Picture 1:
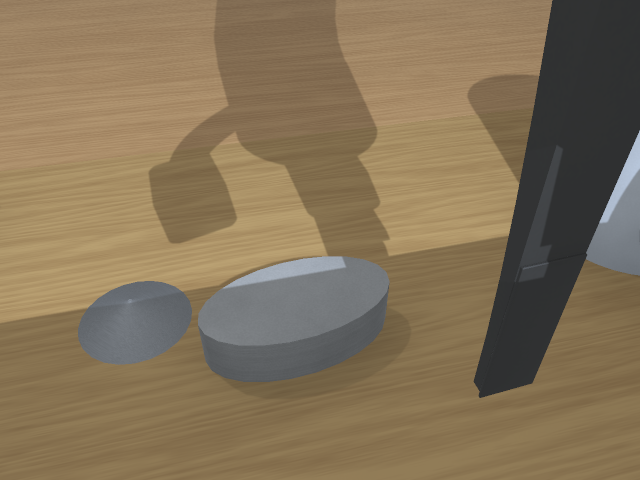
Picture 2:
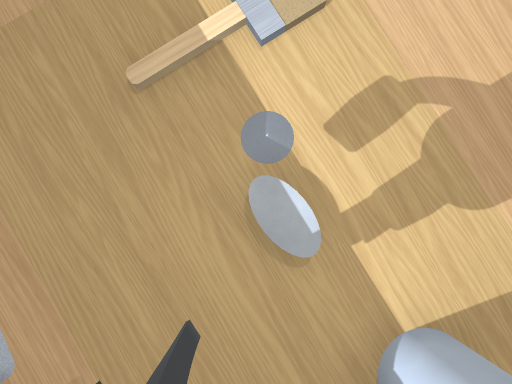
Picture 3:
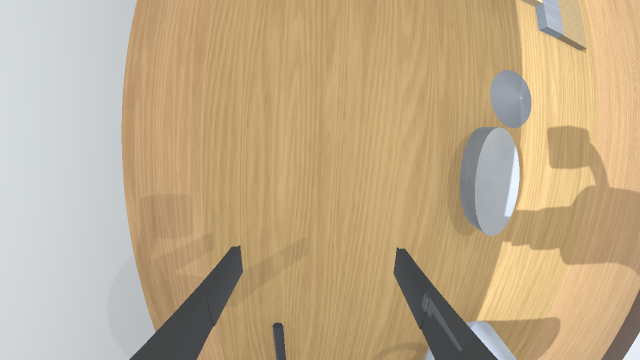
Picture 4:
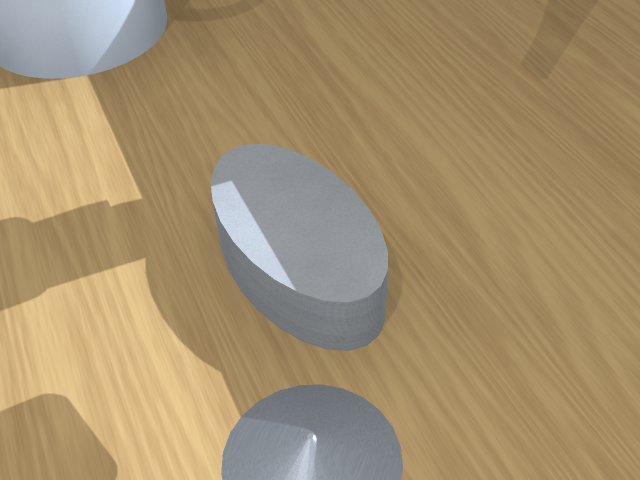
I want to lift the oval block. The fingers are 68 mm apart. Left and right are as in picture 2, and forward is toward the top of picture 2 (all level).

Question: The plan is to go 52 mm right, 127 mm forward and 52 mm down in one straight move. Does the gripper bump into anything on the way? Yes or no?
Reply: No
